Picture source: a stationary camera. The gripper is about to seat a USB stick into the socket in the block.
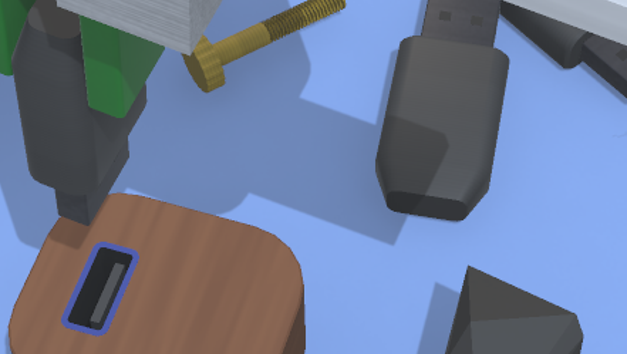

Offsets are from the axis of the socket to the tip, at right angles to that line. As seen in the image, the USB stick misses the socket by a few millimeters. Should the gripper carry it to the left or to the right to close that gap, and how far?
To the left, 2 mm

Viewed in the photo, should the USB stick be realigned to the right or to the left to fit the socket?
Left

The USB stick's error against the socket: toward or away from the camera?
Away

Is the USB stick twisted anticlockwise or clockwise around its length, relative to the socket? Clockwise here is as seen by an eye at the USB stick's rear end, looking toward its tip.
Clockwise

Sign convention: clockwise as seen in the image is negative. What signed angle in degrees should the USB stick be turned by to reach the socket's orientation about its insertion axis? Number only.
4.8

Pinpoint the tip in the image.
[94, 185]

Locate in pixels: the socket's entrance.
[100, 288]

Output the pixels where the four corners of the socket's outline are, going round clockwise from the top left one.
[100, 246], [134, 255], [100, 331], [66, 321]

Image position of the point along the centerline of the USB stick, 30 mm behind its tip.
[80, 50]

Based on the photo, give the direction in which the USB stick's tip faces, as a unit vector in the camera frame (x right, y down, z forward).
[-0.13, 0.54, 0.83]

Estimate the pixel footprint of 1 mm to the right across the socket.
7.3

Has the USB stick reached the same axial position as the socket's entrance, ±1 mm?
No

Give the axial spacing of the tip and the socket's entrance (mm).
22 mm

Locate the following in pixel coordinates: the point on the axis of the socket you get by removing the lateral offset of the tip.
[82, 208]

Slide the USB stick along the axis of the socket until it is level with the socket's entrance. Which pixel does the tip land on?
[111, 266]
